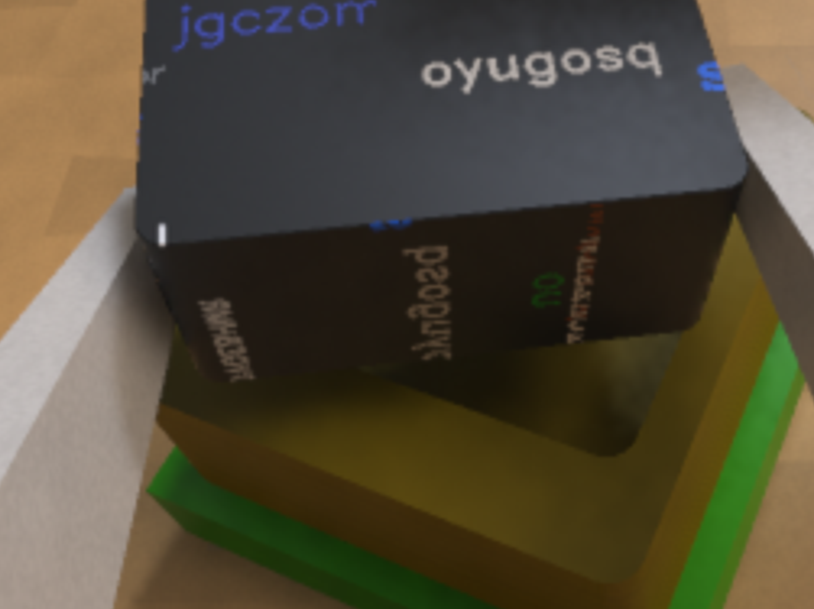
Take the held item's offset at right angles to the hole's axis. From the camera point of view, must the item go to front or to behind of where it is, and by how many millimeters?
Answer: To behind, 3.4 mm
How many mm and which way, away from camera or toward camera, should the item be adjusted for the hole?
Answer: 3.4 mm away from the camera.
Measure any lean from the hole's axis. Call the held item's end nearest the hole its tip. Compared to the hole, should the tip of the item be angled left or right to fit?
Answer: Right.
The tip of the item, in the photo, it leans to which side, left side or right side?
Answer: left
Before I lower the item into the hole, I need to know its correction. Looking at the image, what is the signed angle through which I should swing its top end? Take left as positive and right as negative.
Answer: 8.8°
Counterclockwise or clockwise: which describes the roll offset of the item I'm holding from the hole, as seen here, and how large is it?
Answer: Counterclockwise, 32.9°.
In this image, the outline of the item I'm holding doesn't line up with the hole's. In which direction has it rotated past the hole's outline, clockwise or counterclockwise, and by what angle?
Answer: Counterclockwise, 32.9°.
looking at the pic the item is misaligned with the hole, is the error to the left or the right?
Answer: to the left
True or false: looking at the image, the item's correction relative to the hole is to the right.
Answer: True
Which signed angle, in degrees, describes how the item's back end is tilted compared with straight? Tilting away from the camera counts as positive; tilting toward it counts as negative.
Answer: -4.8°
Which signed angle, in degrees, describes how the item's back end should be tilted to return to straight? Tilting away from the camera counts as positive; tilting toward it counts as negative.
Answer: +4.8°
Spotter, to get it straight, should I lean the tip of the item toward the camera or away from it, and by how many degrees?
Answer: Toward the camera, 4.8°
